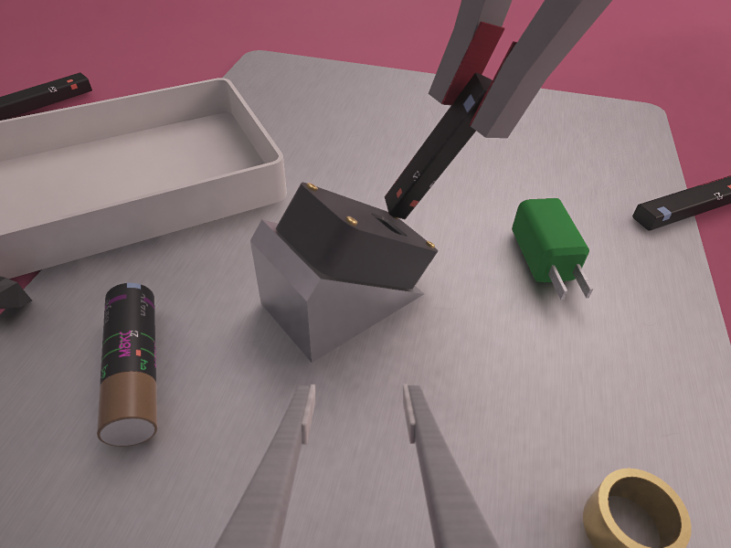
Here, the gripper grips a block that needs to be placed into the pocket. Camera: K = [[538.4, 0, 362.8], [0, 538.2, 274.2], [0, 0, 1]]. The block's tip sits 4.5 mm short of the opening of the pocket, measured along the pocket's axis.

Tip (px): (394, 207)
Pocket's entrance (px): (389, 224)
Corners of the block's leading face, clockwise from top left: (383, 195), (400, 200), (406, 220), (388, 215)
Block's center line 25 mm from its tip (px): (421, 172)
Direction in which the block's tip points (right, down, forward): [-0.48, 0.59, 0.65]
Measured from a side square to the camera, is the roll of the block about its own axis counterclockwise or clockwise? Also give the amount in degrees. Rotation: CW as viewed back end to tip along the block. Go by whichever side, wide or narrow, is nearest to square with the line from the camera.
Counterclockwise, 36 deg
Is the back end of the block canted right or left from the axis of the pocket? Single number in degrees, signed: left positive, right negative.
-5
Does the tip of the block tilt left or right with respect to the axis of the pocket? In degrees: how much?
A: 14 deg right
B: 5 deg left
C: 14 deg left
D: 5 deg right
B
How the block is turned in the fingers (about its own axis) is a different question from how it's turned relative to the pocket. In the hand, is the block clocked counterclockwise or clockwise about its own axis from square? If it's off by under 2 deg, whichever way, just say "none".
Clockwise
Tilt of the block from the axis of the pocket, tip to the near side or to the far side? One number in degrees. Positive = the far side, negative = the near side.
24
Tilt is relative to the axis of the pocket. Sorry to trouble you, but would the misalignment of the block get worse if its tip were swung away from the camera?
Yes
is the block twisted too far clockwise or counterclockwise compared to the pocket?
clockwise
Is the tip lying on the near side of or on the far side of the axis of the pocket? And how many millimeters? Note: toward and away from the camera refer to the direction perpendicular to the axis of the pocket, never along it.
Hard to tell from this view: probably between 17.0 mm to the far side and 28.0 mm to the far side. I'd look again from closer, or from another side.
